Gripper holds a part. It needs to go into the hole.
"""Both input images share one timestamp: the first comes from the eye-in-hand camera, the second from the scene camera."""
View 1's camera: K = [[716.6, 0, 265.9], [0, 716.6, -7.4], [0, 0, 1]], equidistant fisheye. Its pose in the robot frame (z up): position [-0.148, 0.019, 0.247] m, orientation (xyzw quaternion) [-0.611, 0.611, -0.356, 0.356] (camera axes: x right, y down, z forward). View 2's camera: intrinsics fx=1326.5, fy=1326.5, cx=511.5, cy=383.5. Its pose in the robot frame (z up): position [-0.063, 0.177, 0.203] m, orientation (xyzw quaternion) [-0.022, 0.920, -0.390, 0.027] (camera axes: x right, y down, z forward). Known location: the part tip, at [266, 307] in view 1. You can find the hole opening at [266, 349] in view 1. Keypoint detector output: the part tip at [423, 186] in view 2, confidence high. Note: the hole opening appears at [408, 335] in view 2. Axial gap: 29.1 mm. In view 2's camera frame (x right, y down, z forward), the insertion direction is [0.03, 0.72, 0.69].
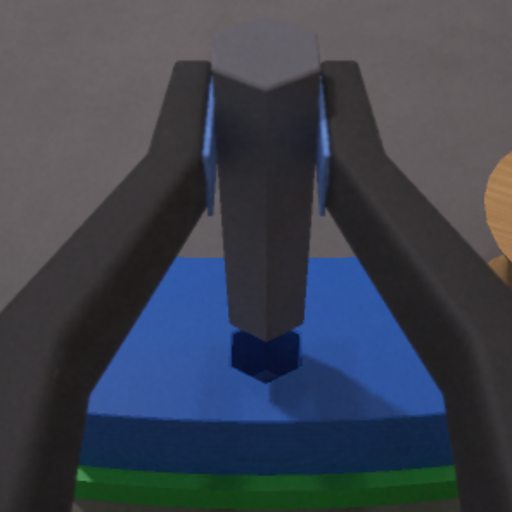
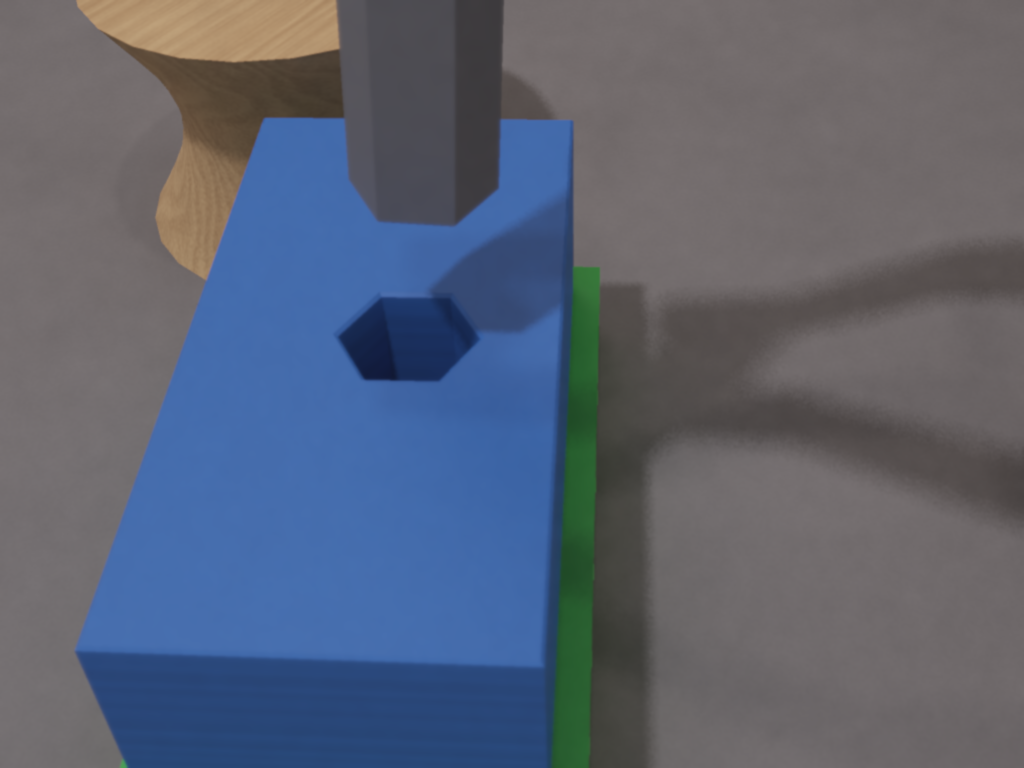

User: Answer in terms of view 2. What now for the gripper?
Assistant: Tilt the part's tail end 3.4 degrees to the left, pivoting on its leading end. Shift the part 4.7 mm to the left and 0.7 mm away from the viewer. Then guide it straight in.

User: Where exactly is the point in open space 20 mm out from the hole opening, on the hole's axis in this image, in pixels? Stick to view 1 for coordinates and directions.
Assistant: [266, 312]

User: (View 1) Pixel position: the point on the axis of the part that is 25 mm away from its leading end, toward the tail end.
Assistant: [266, 252]

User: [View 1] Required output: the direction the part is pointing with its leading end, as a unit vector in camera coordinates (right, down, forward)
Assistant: [0.00, 0.84, 0.54]

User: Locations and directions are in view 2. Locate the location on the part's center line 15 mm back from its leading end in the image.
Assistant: [421, 97]

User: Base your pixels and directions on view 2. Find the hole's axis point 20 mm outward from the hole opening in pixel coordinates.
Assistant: [397, 236]

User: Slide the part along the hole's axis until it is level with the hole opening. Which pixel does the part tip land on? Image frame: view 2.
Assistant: [437, 335]

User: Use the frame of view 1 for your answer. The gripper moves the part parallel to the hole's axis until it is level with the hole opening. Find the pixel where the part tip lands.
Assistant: [266, 362]
